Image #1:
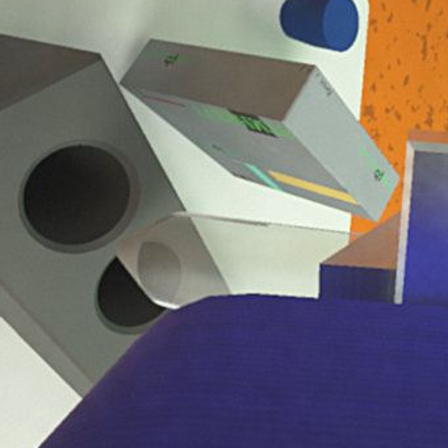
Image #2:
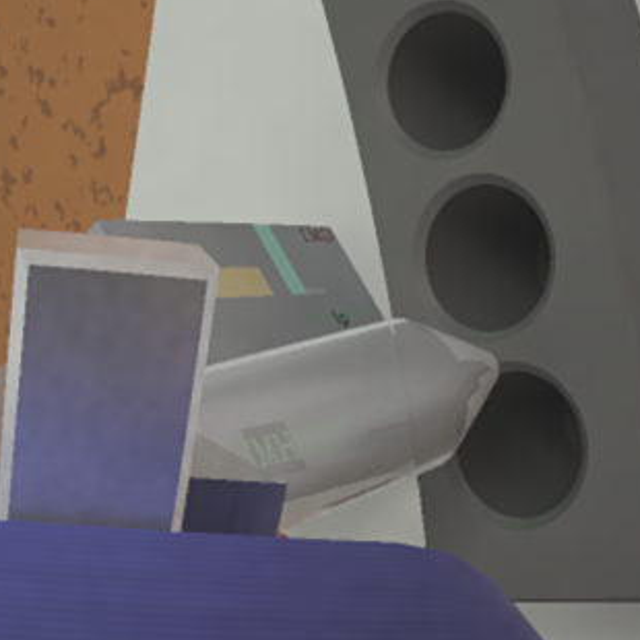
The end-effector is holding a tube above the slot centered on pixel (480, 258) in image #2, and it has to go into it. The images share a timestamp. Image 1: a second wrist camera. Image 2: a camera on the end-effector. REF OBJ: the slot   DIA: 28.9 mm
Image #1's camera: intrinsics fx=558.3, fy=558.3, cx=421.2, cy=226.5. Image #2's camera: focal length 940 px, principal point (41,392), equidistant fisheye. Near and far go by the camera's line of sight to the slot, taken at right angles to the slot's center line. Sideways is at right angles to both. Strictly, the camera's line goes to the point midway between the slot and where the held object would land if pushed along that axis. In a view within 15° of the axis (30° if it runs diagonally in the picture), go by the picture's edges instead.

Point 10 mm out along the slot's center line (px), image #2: (455,257)
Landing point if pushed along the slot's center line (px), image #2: (505,364)
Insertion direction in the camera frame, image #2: [0.83, -0.10, 0.55]
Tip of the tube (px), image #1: (126,249)
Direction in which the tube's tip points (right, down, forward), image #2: [0.87, -0.21, 0.44]
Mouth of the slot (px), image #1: (145,286)
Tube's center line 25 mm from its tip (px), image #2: (400,397)

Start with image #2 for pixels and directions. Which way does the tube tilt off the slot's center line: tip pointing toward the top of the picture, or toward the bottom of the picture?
Up

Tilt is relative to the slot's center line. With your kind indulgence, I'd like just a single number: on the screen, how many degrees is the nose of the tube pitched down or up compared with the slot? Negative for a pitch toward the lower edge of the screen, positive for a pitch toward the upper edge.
+7°

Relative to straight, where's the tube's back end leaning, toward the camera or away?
It's leaning away from the camera.

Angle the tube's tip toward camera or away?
away

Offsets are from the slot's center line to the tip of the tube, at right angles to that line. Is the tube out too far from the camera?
No

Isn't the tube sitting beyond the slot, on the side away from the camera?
No
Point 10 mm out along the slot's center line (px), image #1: (165,296)
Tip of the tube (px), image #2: (484,368)
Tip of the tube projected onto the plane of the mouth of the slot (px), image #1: (109,241)
